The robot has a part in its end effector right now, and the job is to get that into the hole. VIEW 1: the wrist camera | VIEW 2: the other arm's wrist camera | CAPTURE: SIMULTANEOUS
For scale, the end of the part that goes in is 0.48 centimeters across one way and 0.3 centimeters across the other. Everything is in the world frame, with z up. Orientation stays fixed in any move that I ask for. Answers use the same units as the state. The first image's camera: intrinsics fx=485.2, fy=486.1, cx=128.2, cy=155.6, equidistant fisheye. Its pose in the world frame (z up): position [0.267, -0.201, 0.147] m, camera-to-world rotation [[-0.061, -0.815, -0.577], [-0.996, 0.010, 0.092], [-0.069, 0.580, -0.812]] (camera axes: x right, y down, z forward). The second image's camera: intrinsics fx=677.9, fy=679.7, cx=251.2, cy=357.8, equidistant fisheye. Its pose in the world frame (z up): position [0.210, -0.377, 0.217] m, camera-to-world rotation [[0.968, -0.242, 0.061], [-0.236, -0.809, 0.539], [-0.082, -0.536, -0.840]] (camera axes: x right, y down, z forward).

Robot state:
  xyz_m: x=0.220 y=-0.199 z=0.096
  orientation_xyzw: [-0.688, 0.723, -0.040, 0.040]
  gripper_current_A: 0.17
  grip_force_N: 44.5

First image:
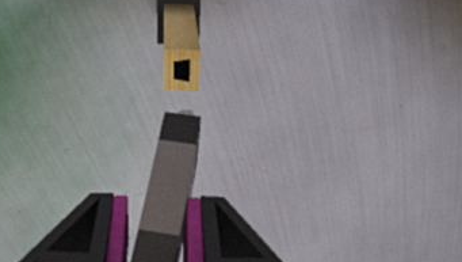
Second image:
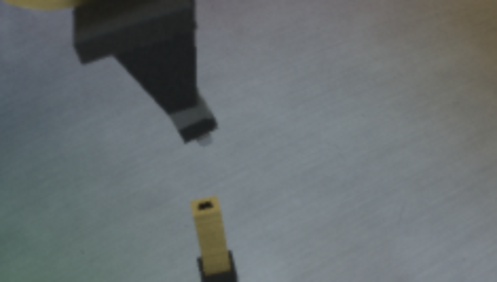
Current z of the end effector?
0.096

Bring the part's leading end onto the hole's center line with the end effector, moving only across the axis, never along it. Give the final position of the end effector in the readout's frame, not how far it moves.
x=0.215 y=-0.199 z=0.096
